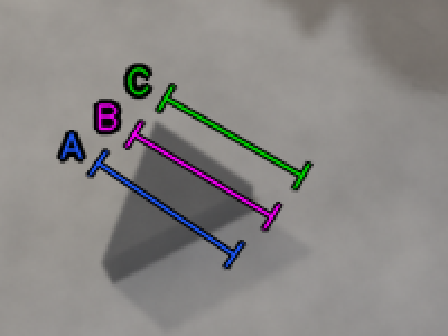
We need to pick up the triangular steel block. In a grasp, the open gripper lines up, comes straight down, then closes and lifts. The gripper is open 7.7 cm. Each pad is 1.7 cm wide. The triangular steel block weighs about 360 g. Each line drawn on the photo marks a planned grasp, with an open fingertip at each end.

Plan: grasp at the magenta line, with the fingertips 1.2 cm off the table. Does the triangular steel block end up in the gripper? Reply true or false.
true
